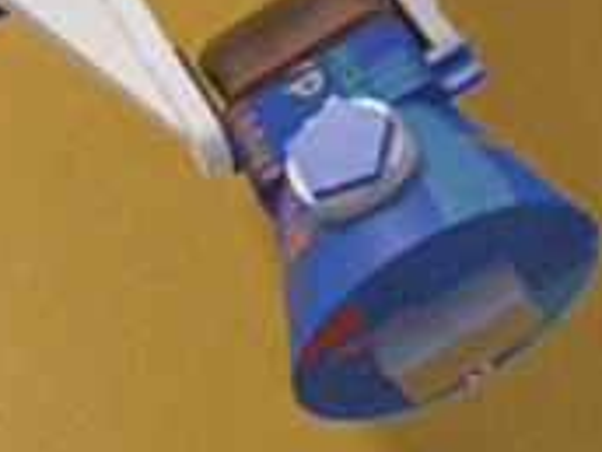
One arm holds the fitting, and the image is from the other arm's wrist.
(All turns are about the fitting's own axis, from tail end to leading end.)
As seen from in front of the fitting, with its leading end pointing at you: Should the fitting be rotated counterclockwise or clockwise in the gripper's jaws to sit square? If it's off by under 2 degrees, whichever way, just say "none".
clockwise
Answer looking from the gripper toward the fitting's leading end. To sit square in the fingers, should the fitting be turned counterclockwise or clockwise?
counterclockwise
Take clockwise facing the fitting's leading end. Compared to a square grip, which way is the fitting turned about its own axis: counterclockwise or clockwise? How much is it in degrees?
counterclockwise, 19 degrees
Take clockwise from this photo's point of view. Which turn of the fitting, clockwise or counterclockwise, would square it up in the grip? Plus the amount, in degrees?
clockwise, 19 degrees
